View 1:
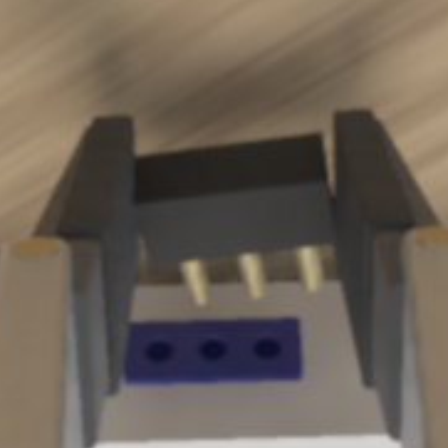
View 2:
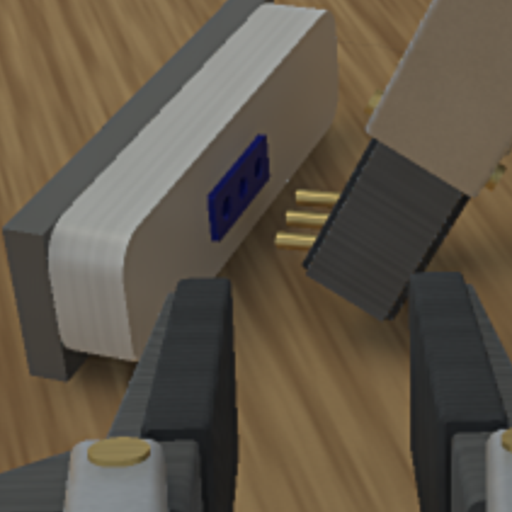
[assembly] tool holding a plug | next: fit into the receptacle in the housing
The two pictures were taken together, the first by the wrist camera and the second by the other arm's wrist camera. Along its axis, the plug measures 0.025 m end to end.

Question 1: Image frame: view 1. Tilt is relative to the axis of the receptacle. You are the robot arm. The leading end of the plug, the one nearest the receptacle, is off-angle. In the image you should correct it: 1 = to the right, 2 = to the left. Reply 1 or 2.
2
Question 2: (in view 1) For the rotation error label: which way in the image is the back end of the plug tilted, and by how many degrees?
Left, 8°
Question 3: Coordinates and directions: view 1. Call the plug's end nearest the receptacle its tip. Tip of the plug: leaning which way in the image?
Right
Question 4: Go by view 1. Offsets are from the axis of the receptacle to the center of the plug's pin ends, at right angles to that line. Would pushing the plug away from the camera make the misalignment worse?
Yes
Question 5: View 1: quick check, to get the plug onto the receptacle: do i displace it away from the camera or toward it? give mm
toward the camera, 1.2 mm
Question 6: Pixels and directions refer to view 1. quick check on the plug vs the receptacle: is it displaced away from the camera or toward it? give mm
away from the camera, 1.2 mm
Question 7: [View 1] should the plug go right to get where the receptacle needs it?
no
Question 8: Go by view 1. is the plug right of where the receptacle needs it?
yes
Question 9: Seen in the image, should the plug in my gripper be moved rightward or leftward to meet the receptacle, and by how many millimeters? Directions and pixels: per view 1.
Leftward, 6.5 mm
